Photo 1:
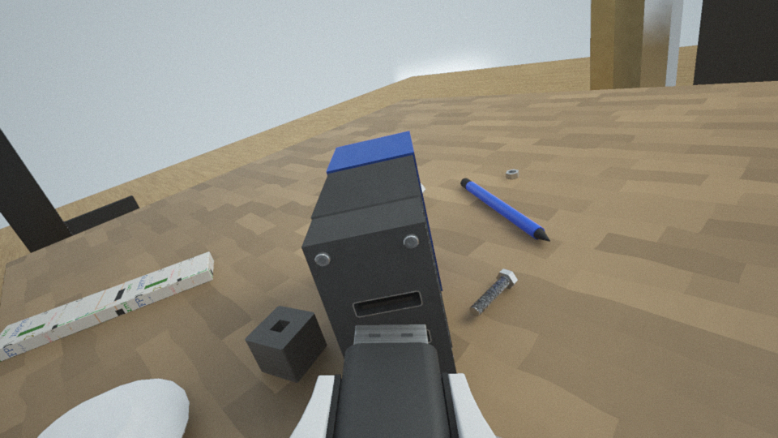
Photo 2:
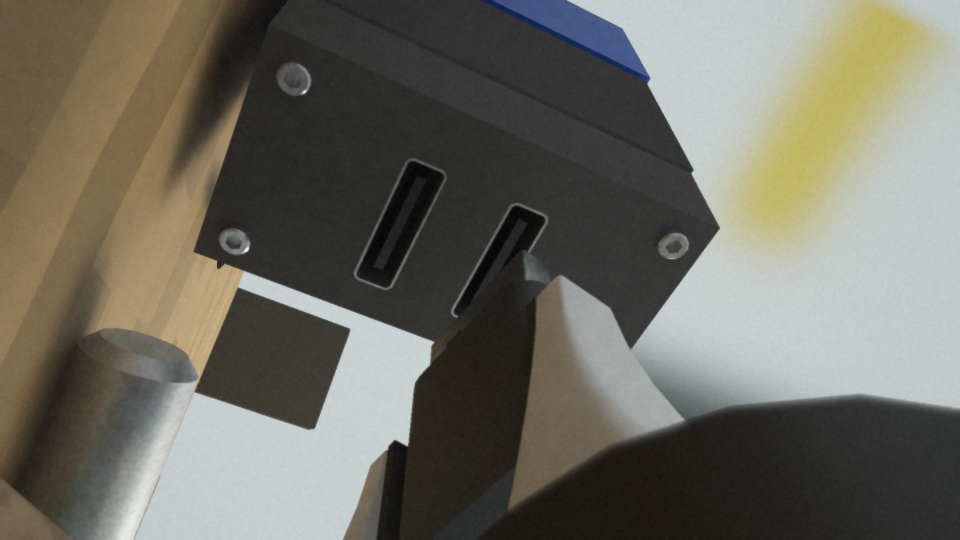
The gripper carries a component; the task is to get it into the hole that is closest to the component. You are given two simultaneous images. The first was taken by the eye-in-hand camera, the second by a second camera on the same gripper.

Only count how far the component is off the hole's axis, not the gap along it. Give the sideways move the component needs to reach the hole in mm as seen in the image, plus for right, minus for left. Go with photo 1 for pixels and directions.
-1.0 mm
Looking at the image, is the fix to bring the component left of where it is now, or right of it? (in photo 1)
The fix is to bring it left.
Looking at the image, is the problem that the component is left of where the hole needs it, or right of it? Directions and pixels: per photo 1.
It's right of it.
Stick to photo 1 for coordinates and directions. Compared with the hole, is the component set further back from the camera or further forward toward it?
Further back
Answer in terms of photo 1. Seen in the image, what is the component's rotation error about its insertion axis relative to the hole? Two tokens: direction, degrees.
clockwise 12
